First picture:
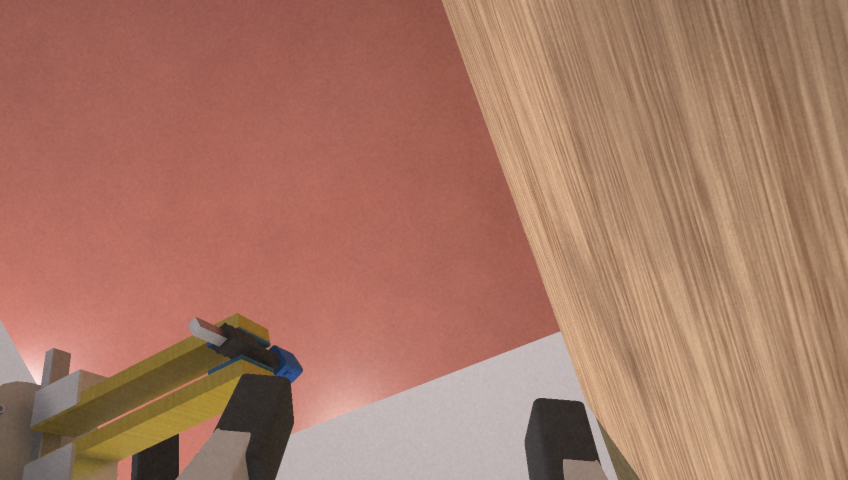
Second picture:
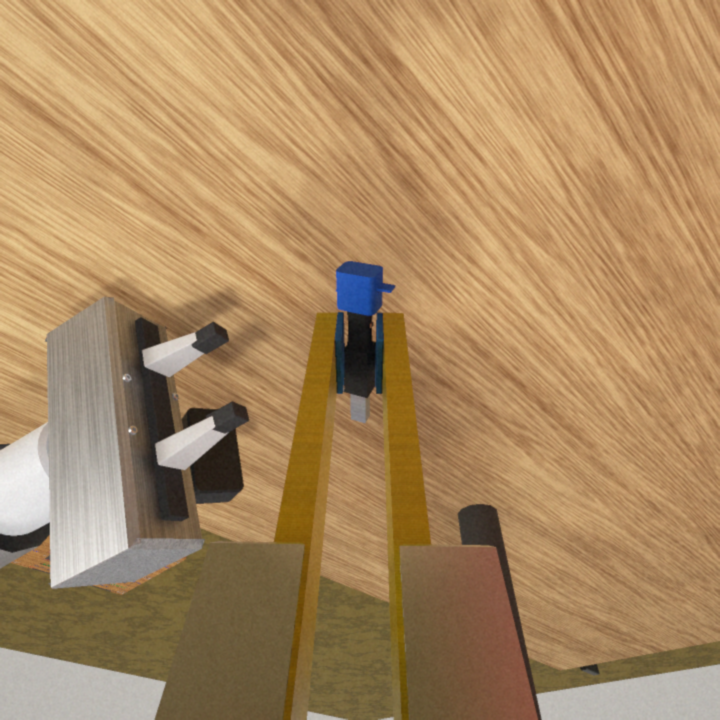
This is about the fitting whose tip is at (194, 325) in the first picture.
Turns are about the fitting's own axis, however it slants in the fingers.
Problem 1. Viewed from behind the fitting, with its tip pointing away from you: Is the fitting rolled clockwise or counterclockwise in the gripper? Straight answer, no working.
Clockwise
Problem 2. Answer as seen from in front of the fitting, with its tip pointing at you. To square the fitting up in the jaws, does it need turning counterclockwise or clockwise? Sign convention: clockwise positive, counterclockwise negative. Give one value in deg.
22
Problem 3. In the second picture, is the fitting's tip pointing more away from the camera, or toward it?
Away
